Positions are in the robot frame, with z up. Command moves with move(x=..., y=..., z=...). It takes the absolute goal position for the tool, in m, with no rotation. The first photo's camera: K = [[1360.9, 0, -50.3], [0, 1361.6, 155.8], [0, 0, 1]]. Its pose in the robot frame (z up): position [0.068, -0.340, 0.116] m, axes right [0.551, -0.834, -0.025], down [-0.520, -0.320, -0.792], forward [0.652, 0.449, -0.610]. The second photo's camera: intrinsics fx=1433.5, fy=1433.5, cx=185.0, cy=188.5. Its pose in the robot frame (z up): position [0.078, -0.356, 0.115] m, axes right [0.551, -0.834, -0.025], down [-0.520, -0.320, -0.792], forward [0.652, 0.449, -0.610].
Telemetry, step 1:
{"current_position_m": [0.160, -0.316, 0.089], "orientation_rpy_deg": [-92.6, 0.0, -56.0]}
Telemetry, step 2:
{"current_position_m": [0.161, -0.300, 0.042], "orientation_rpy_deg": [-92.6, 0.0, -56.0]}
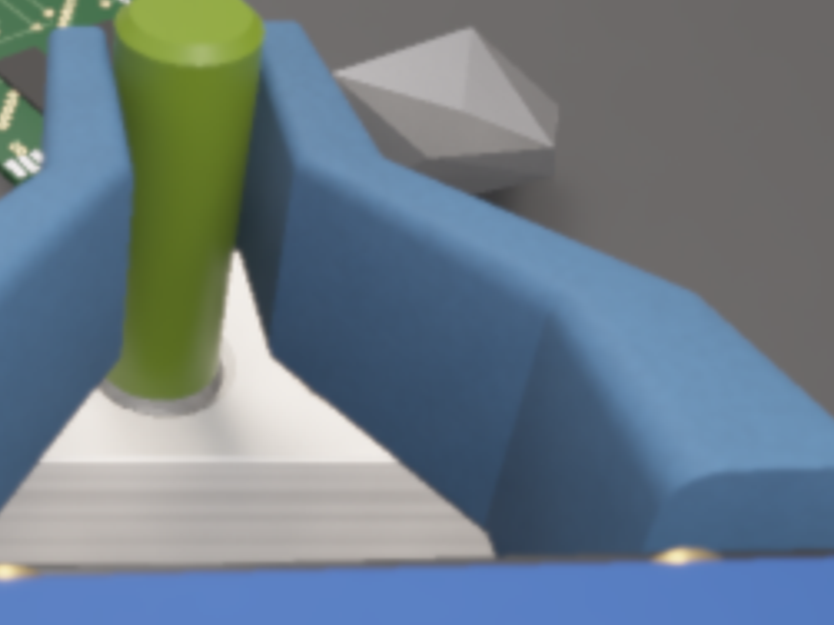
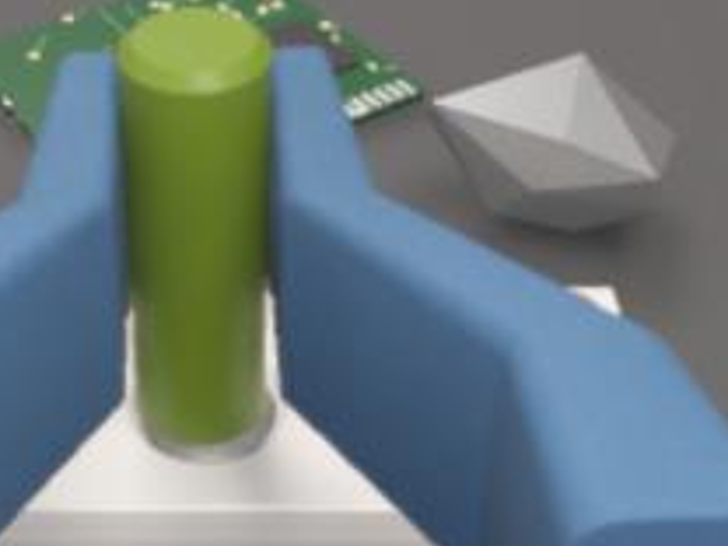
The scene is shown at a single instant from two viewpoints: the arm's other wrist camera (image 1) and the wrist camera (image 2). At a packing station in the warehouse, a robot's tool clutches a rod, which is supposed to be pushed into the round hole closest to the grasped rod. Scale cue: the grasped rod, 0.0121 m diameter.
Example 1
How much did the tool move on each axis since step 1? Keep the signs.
[0.001, 0.016, -0.047]
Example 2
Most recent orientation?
[-92.6, 0.0, -56.0]
